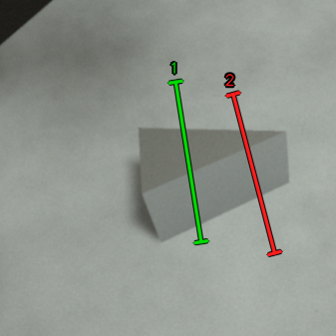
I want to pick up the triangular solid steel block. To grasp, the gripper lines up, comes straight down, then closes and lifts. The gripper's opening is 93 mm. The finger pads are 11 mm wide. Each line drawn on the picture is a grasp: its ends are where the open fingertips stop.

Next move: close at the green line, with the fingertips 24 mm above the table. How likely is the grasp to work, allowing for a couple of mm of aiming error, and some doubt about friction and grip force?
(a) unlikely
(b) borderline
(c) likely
c
